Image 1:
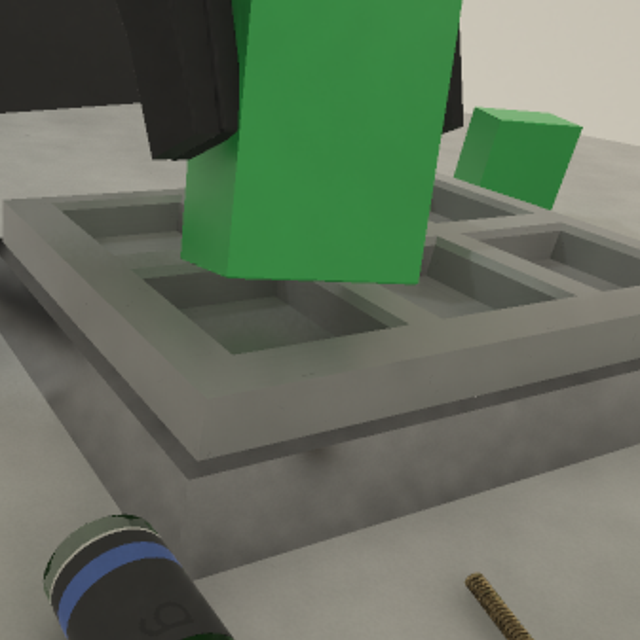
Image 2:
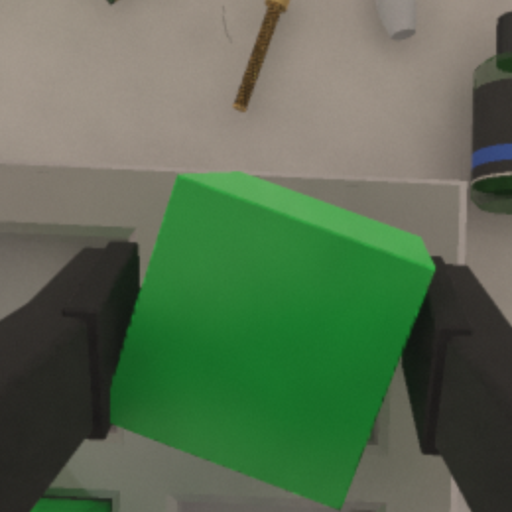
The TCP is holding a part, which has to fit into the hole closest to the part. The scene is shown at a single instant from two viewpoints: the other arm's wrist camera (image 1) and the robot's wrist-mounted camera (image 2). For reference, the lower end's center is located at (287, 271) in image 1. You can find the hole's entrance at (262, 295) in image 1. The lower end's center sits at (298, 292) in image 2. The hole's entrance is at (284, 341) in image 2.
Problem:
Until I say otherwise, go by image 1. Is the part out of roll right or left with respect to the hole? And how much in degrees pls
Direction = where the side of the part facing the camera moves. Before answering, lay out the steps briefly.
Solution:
Across its lower end, its midline runs from (200, 267) to (370, 274)
Matched to the hole, that would run from (212, 270) to (354, 271)
So it's rolled about 18° left
Final answer: left, 18 degrees
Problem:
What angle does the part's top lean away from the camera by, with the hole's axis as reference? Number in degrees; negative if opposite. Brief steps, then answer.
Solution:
If it were straight, the part would be seen about 70° from end-on
It's seen about 85° from end-on
Its top leans 85 - 70 = 15° farther from the camera, so its lower end points closer to the camera
Final answer: 15
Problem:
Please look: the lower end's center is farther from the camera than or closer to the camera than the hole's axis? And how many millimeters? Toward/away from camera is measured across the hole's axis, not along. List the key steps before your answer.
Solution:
Lower end at (287, 271), hole at (262, 295)
Gap along the axis ≈ 10.0 mm
Pushed straight in, it lands at (278, 313)
Its miss has a component of 15.4 px closer to the camera
Scale that way ≈ 1.73 px/mm
Offset = 15.4 / 1.73 = 8.9 mm
Final answer: closer, 8.9 mm
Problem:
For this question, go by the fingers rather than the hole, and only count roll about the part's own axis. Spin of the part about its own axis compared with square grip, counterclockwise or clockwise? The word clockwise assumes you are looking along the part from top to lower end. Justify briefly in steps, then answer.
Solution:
Across its lower end, its midline runs from (200, 267) to (370, 274)
Square in the fingers, that would run from (211, 270) to (355, 271)
So it's rolled about 17° clockwise
Final answer: clockwise
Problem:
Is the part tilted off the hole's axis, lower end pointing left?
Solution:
no
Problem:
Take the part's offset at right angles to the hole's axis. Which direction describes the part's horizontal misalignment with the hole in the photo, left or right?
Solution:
Right
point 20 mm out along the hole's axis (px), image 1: (278, 210)
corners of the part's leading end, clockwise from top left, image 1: (180, 259), (333, 265), (418, 285), (226, 278)
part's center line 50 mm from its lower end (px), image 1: (315, 14)
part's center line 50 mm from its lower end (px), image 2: (262, 345)
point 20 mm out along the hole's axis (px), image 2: (283, 337)
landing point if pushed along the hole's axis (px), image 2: (297, 297)
